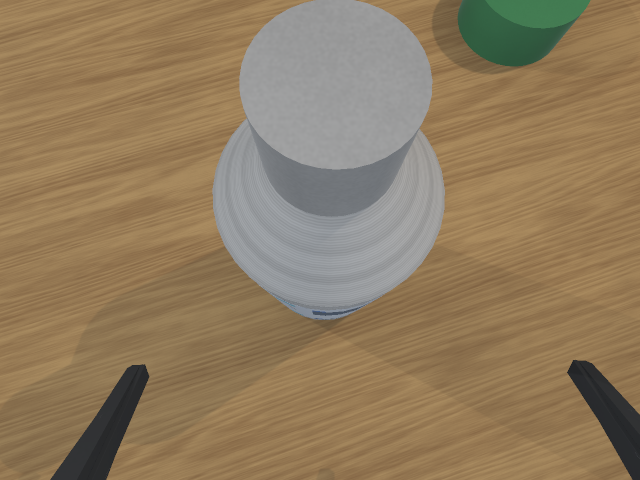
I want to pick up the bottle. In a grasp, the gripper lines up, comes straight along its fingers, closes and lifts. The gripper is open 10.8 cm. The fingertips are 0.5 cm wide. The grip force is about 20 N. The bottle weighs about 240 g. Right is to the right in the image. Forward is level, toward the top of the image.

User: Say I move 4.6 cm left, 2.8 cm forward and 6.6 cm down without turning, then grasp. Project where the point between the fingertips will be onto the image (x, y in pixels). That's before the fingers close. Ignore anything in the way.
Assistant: (236, 286)

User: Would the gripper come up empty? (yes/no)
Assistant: yes

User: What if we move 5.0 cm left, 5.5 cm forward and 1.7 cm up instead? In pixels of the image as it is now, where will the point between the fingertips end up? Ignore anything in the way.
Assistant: (156, 141)

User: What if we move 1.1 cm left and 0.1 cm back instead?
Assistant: (315, 371)

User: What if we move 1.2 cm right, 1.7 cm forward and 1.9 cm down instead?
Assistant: (389, 305)

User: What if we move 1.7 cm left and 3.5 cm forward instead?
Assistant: (296, 235)

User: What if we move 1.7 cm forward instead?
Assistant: (357, 302)

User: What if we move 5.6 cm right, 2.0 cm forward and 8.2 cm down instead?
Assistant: (460, 307)
